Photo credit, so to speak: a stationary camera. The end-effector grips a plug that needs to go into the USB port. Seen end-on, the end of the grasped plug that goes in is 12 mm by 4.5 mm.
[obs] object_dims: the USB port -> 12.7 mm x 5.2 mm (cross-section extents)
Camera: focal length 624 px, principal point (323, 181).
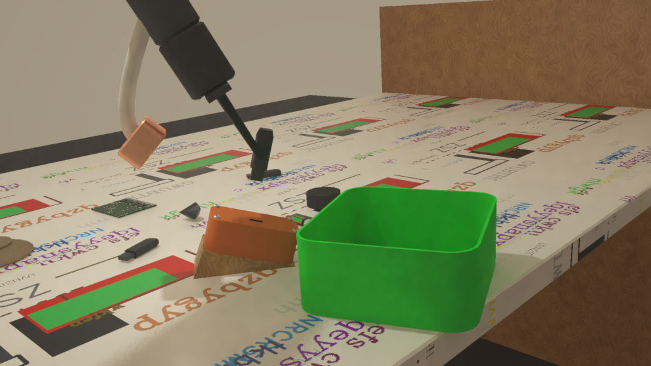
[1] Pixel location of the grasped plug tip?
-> (256, 180)

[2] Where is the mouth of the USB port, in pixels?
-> (256, 220)

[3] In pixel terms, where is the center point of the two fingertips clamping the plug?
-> (261, 158)

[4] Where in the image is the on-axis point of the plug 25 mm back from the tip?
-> (261, 155)

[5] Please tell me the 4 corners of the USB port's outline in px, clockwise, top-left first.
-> (249, 218), (262, 221), (262, 222), (250, 220)

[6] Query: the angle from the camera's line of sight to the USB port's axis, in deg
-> 73

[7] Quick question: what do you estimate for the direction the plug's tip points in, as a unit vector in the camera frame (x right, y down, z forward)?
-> [-0.22, 0.92, 0.32]

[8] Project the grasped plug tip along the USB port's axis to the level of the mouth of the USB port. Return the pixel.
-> (247, 219)

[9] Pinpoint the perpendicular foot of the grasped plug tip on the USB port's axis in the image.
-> (265, 181)

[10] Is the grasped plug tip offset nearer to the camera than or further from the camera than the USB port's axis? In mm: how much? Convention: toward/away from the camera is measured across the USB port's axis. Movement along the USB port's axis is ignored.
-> Unclear from this view: somewhere between 11.0 mm nearer and 3.0 mm further. I'd look again from closer, or from another side.

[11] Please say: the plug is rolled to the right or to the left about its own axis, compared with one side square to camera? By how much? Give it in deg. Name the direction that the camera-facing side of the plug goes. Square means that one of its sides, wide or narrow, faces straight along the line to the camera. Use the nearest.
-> Hard to tell from this view: somewhere between 4 deg right and 41 deg right. I'd look again from closer, or from another side.

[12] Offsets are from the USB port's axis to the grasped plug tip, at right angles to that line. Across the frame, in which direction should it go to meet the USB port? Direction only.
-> right

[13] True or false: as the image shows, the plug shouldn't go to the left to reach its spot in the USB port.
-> True

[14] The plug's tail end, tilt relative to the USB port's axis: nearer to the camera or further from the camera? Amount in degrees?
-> 7 deg nearer

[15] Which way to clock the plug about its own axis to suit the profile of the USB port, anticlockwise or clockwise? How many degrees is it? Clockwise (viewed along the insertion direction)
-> Hard to tell from this view: probably between 12 deg clockwise and 25 deg anticlockwise. I'd look again from closer, or from another side.
